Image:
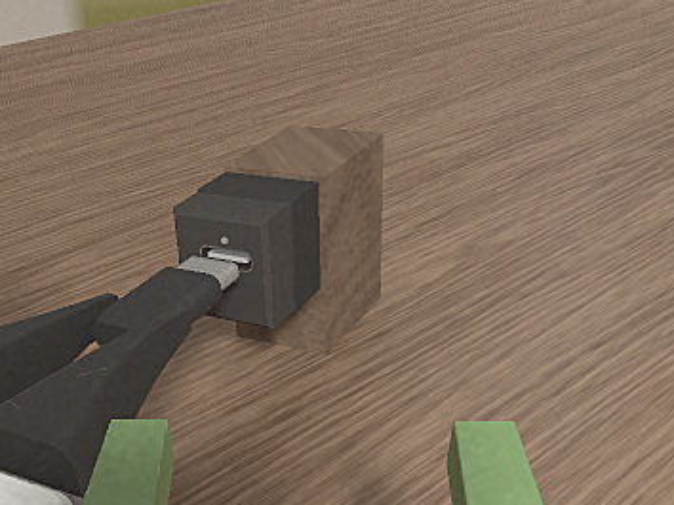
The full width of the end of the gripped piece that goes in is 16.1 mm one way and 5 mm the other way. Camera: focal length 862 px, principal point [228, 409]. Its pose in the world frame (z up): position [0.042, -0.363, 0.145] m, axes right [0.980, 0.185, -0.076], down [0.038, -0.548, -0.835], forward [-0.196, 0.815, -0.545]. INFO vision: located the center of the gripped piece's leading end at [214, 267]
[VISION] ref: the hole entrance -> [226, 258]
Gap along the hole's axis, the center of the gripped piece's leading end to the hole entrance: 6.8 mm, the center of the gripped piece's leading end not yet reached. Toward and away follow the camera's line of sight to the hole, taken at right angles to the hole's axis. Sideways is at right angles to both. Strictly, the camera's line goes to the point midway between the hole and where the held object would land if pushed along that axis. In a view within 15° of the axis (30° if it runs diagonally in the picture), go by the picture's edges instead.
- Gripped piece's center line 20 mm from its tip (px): [175, 296]
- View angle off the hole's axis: 39°
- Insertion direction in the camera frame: [0.50, -0.50, 0.70]
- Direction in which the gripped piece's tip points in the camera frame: [0.50, -0.51, 0.70]
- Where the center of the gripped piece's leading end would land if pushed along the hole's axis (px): [226, 258]
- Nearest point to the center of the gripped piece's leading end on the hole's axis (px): [214, 267]

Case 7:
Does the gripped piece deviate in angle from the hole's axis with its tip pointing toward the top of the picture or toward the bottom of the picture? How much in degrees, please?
0°

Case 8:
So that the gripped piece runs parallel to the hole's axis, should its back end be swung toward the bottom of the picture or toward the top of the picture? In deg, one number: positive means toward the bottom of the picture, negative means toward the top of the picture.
0

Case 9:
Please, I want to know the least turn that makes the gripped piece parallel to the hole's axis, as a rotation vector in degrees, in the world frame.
[0, 0, 0]

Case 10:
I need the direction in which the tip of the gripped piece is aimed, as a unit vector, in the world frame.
[0.34, 0.94, 0.00]

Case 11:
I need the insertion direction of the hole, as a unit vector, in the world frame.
[0.34, 0.94, 0.00]
